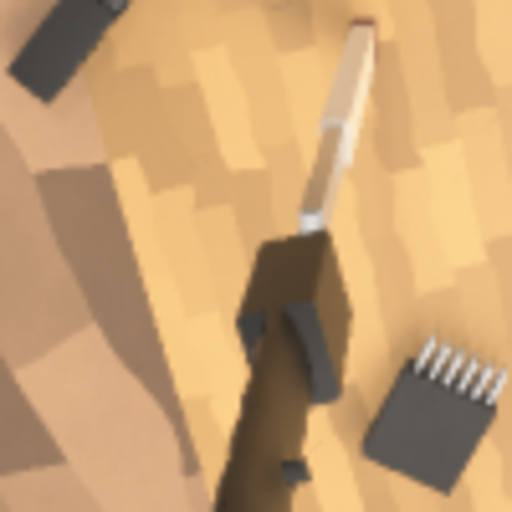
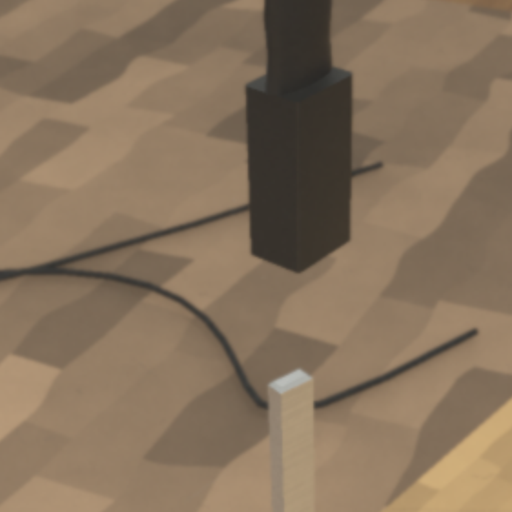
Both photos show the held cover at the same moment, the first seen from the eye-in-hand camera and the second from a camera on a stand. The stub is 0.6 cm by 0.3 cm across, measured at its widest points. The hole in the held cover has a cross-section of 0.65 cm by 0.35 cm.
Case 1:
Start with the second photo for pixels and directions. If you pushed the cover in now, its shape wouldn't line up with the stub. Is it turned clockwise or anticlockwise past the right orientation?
It's turned anticlockwise past it.

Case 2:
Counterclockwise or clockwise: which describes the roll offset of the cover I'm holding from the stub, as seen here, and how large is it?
Counterclockwise, 12°.

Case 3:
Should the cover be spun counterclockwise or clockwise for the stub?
Clockwise

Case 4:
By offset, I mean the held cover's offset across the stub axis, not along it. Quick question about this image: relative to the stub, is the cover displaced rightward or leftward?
It's displaced rightward.
